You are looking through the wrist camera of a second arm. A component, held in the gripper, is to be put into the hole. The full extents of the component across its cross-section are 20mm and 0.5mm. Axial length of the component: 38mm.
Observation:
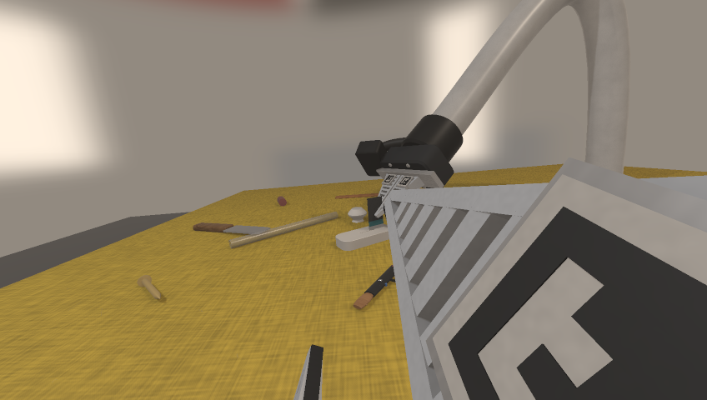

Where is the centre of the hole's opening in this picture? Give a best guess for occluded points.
[366, 231]
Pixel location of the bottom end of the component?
[376, 228]
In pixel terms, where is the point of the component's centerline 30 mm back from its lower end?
[374, 203]
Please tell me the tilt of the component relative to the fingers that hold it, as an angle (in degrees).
50°
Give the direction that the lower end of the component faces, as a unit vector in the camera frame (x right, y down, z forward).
[0.08, 0.98, 0.19]
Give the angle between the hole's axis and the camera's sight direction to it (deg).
71°
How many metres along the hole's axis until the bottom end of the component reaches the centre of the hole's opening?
0.0001 m
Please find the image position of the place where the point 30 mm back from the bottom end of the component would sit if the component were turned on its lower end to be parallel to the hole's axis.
[374, 203]
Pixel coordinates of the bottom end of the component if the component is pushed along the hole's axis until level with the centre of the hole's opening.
[376, 228]
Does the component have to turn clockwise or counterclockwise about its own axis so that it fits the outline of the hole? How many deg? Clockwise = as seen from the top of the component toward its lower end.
Can't tell exactly from this view: probably between 18° clockwise and 10° counterclockwise. A closer look or another angle would help.
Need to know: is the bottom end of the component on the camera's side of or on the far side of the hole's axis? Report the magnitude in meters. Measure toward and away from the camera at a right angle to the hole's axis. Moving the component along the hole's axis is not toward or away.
Unclear from this view: probably between 0.0030 m to the camera's side and 0.0120 m to the far side. I'd look again from closer, or from another side.
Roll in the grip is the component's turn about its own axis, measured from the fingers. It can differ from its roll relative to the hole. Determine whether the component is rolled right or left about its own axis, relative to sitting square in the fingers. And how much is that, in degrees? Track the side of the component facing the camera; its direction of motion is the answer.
Hard to tell from this view: somewhere between 13° left and 15° right. A closer look or another angle would help.
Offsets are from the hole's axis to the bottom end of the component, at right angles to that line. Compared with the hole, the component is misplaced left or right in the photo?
Right
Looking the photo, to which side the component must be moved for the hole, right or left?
Left
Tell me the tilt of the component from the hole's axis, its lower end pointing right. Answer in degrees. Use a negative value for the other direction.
0
